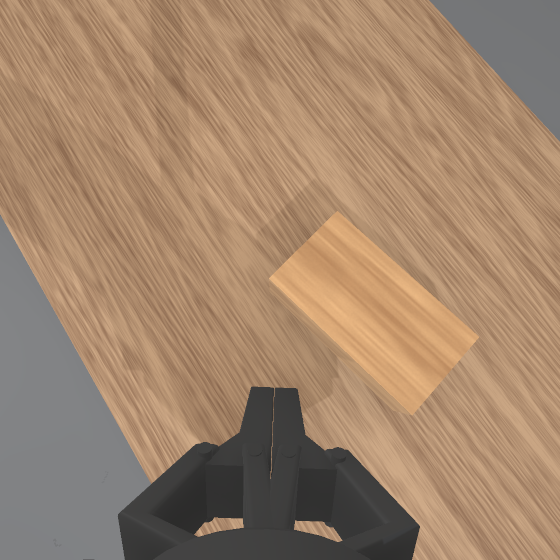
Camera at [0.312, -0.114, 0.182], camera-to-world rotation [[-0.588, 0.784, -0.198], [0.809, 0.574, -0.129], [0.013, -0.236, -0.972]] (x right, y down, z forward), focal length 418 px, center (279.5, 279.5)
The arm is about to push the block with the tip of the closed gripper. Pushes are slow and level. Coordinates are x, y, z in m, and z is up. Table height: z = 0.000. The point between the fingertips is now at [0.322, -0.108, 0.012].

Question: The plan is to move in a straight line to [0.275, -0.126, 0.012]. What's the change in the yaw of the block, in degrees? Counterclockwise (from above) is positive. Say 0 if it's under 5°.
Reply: -28
